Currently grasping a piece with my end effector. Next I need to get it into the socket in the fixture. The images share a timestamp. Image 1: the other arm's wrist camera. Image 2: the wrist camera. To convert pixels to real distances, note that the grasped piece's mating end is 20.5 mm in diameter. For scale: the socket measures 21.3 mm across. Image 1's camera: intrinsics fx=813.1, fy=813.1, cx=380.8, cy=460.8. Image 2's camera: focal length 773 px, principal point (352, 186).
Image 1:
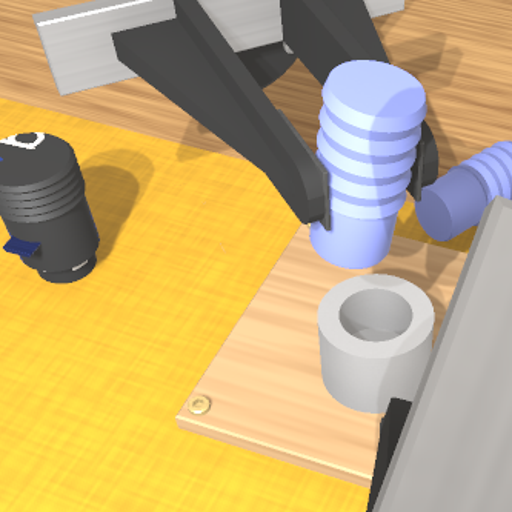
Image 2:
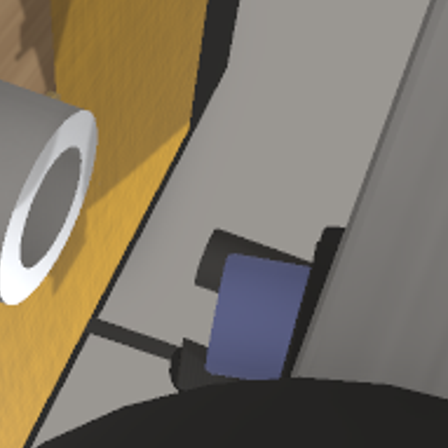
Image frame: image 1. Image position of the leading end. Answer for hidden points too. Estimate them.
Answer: (349, 242)
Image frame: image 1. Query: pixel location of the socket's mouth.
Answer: (375, 314)
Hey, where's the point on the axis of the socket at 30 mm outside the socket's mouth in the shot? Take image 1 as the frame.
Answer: (376, 230)
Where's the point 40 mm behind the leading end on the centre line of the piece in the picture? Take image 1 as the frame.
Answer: (375, 95)
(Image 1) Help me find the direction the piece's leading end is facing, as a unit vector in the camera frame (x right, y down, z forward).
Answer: [-0.17, 0.56, 0.81]
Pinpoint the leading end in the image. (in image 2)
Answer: (217, 311)
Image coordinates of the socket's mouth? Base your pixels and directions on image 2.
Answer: (52, 207)
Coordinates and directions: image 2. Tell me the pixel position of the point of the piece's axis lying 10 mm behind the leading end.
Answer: (275, 321)
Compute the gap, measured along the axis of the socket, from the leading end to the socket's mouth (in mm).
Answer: 30.9 mm
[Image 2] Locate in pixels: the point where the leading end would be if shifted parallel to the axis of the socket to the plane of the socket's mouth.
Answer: (42, 251)
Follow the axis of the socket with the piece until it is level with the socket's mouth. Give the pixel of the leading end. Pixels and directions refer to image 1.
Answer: (352, 328)
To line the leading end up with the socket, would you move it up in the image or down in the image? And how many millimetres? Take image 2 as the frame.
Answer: Up, 7.4 mm
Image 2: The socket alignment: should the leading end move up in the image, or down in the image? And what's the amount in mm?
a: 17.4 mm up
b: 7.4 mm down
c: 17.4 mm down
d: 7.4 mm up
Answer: d
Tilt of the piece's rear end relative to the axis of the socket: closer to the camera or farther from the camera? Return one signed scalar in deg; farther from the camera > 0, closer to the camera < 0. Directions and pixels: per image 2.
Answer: +1
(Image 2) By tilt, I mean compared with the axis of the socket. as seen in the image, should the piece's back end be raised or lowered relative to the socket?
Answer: it should be lowered.
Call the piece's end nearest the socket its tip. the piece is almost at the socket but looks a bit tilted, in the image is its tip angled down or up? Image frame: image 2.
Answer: its tip is angled down.
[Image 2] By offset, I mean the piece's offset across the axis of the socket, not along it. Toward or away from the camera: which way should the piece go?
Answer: Toward the camera
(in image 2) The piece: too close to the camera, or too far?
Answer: Too far
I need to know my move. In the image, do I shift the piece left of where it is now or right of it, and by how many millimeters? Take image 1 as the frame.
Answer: Right of it, 6.8 mm
